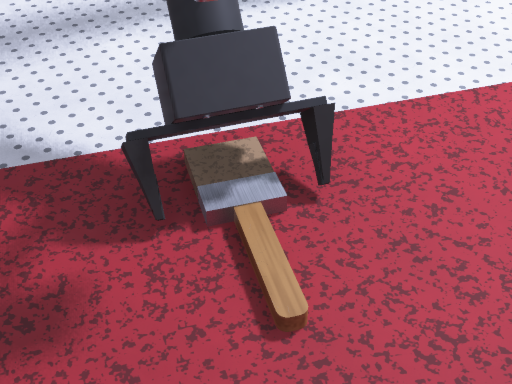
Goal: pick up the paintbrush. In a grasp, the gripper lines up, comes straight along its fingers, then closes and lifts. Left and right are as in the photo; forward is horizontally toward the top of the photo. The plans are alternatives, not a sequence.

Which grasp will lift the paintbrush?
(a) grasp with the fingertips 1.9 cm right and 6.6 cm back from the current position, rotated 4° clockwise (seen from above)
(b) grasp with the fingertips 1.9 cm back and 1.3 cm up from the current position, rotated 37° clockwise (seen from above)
(a)
